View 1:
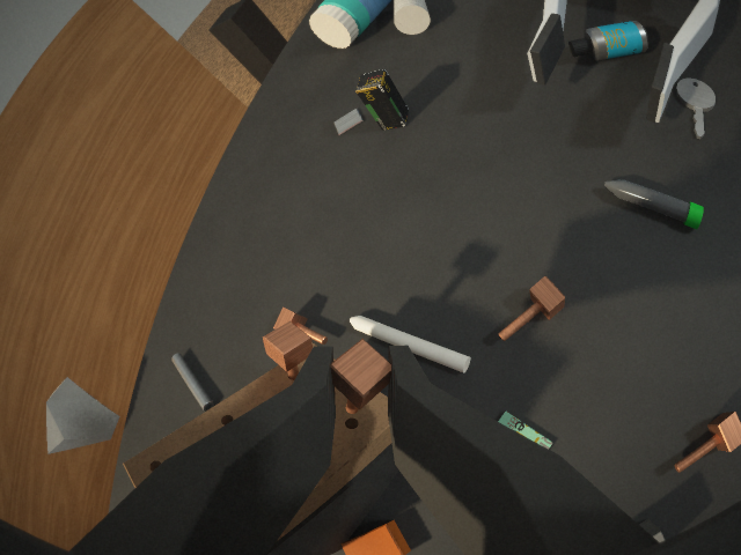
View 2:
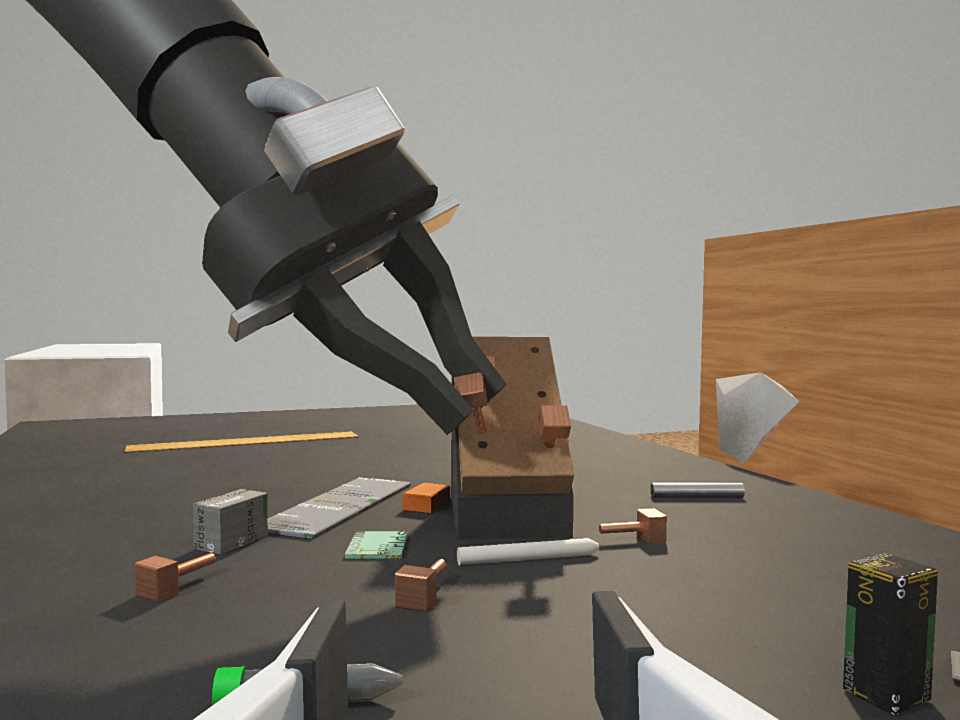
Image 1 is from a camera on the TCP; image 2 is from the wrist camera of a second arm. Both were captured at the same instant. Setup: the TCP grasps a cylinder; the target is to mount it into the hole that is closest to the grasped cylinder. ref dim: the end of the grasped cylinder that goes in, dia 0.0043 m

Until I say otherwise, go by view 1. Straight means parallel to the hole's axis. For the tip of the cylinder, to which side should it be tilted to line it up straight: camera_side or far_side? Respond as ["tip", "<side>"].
["tip", "camera_side"]

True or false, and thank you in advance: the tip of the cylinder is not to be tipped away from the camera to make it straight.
True

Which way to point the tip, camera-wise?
Toward the camera.

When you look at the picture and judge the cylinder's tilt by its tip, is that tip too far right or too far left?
The tip is too far left.

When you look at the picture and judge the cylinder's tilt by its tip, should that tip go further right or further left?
The tip should go further right.
